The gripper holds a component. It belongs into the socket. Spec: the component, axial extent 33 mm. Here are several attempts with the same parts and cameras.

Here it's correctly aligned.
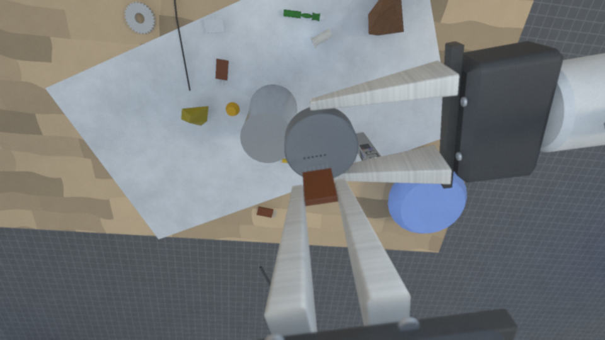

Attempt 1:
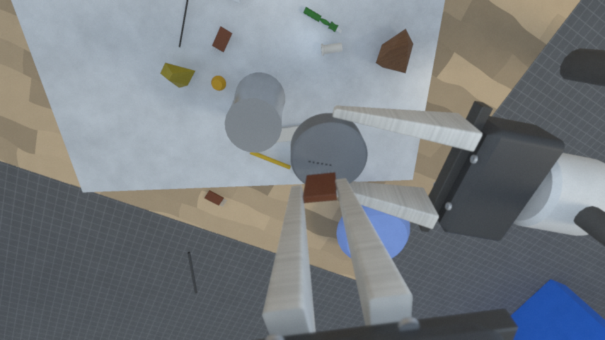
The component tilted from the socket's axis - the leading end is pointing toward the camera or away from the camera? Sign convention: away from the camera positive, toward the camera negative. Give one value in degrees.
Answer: 9.6

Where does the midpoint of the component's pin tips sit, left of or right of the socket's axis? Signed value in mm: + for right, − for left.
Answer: 0

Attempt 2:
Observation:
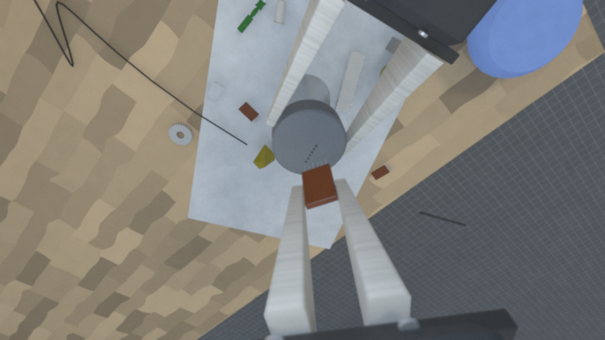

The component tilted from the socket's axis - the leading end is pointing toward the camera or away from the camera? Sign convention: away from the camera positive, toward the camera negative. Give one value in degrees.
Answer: -1.5

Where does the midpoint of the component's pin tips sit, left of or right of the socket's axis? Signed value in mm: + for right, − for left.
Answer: 1

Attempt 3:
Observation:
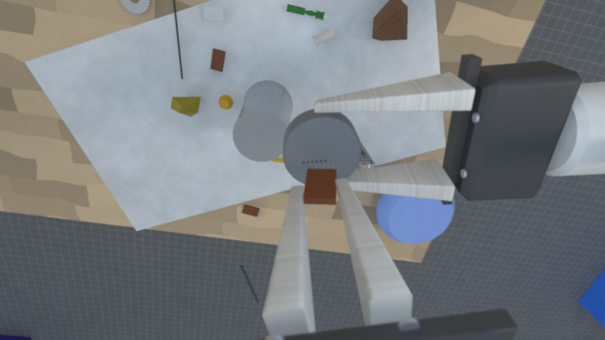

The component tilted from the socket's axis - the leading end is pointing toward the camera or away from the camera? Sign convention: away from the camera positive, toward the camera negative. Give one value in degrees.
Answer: -1.2

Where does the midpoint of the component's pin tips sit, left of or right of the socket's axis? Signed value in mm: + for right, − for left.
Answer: 4

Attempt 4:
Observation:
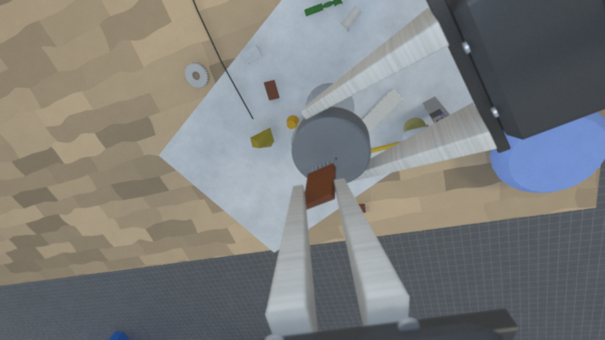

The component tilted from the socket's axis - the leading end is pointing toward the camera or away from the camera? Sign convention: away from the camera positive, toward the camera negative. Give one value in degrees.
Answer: -1.6

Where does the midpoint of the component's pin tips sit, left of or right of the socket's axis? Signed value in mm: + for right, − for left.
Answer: -2

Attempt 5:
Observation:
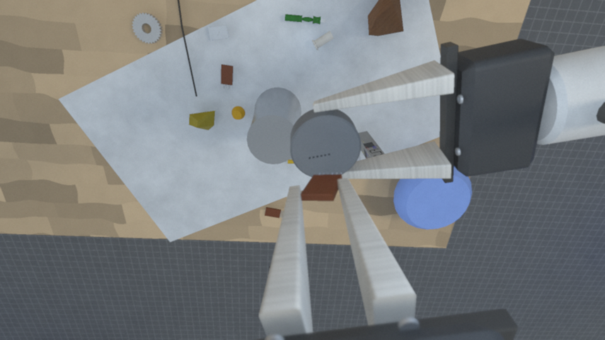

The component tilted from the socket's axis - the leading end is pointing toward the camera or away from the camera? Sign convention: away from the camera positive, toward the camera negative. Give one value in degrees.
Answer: 13.3

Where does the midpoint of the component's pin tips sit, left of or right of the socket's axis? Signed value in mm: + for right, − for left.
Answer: 4

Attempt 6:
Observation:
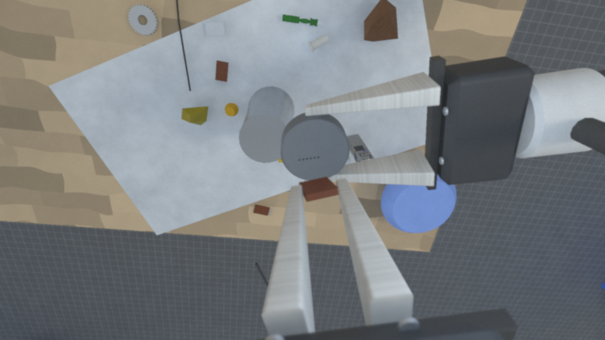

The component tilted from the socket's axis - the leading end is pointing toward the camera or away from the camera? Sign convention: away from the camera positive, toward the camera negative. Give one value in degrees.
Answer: 20.0

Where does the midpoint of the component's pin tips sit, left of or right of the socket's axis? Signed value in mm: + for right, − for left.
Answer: 0

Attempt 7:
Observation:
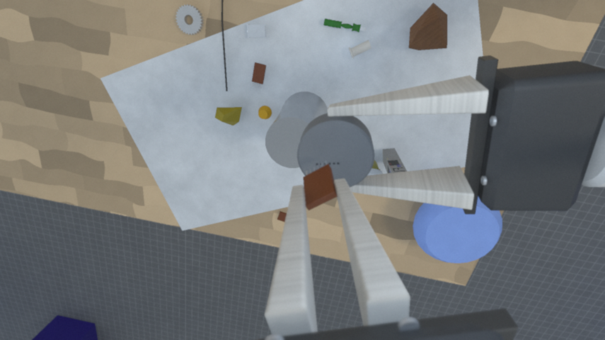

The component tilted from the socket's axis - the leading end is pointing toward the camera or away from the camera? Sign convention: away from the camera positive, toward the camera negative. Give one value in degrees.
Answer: -1.4

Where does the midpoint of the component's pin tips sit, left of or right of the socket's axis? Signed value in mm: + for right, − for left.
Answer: -6
